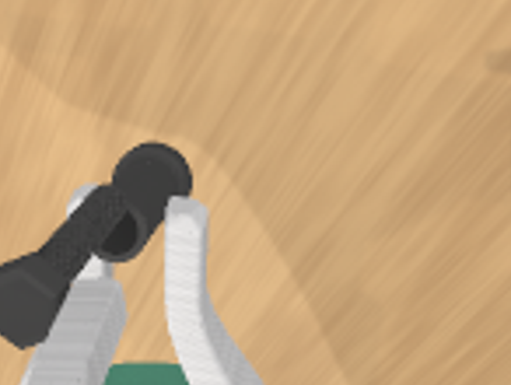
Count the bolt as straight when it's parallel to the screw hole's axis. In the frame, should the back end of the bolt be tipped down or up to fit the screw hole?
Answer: up
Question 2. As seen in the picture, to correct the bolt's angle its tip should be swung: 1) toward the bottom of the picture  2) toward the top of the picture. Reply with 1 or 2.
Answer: 1
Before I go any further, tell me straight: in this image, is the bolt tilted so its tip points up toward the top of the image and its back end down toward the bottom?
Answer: Yes
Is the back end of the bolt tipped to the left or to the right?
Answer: left
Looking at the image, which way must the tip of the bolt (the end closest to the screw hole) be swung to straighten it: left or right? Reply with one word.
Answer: left
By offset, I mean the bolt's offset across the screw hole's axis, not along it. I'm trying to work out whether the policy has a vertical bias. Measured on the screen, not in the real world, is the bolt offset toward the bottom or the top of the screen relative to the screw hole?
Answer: Top
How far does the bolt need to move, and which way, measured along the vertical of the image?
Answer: 4 mm toward the bottom
